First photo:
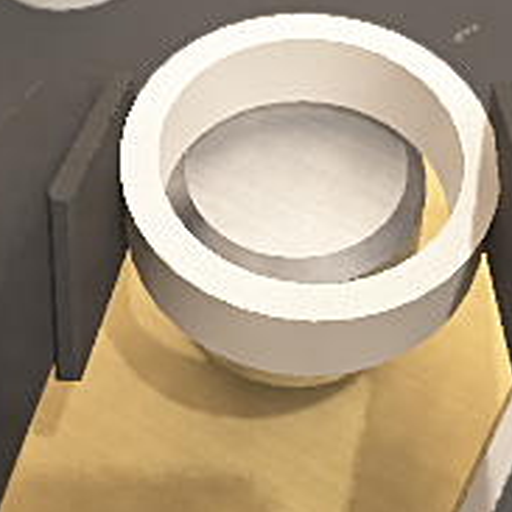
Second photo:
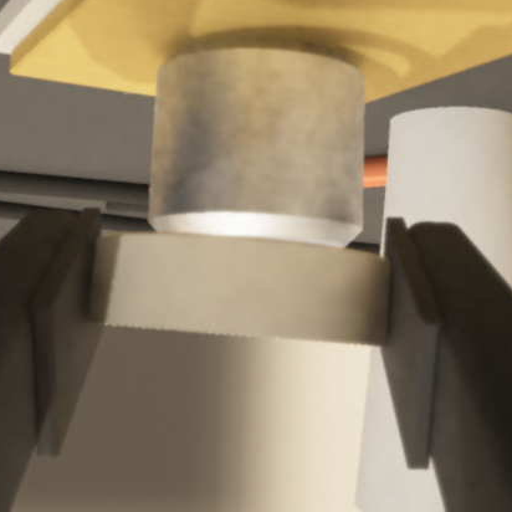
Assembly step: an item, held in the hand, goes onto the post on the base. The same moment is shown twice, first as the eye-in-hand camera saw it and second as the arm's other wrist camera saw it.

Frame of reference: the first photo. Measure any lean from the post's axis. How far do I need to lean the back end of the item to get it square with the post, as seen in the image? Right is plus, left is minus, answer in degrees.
-2°
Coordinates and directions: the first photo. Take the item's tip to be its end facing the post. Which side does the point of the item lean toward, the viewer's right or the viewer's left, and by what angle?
The viewer's left, 2°
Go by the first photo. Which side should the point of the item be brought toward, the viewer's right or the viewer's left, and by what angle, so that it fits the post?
The viewer's right, 2°
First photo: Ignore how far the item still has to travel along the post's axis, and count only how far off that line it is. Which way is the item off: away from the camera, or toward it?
toward
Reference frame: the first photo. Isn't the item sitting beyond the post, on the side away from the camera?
No
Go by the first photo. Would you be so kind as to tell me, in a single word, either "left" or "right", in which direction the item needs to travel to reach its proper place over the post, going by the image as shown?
left
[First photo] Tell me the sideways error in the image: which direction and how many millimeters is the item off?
Right, 1 mm
